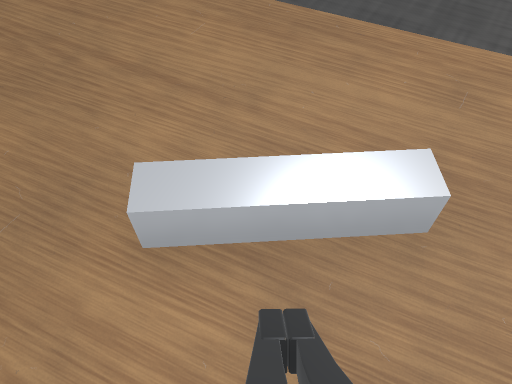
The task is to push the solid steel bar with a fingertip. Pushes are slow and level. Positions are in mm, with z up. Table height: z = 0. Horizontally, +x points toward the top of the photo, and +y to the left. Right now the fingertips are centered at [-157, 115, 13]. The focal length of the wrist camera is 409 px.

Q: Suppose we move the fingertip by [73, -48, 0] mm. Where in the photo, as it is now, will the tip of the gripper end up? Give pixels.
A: [381, 165]

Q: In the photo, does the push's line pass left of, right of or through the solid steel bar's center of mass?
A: Right of it

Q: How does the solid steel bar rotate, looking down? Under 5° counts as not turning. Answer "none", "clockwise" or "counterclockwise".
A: counterclockwise

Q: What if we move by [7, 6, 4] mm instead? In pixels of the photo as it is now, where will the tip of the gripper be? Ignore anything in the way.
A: [265, 299]

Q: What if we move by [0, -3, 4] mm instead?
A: [293, 320]

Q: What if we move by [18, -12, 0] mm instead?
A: [311, 276]
